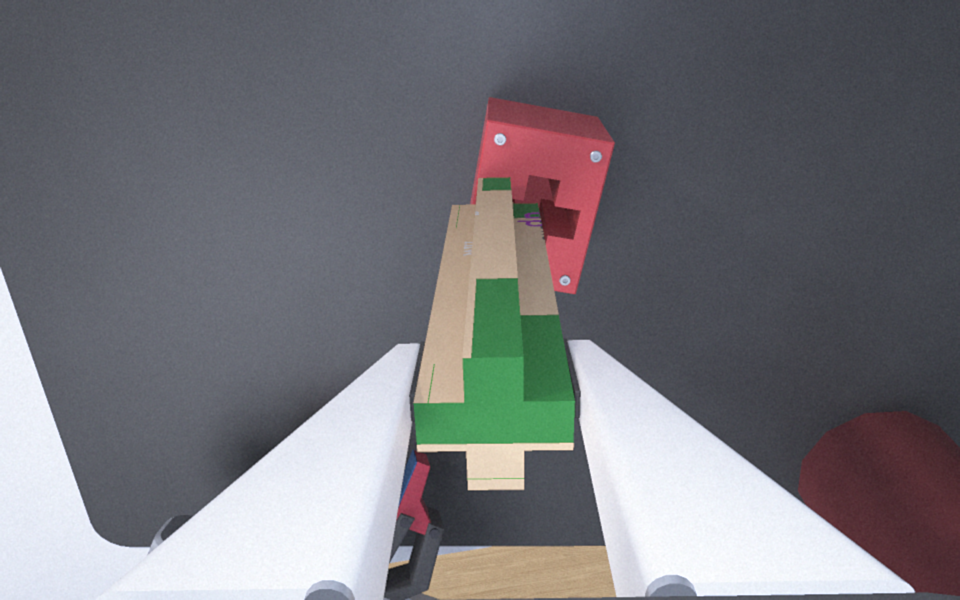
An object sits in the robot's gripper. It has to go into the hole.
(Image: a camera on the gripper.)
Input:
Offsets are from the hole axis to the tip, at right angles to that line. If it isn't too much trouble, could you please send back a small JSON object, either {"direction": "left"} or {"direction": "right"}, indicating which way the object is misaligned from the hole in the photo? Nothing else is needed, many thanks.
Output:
{"direction": "left"}
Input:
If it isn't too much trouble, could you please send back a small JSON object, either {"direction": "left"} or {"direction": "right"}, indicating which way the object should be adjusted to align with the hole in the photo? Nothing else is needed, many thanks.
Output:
{"direction": "right"}
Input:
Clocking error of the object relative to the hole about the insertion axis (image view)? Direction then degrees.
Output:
CCW 12 deg
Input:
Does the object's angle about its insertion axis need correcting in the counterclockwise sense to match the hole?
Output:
No.
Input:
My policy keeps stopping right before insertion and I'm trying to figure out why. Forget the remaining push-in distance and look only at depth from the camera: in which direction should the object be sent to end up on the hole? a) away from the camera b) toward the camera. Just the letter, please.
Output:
a
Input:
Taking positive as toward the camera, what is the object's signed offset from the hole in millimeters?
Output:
+1.9 mm
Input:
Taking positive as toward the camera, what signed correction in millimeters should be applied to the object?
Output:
-1.9 mm
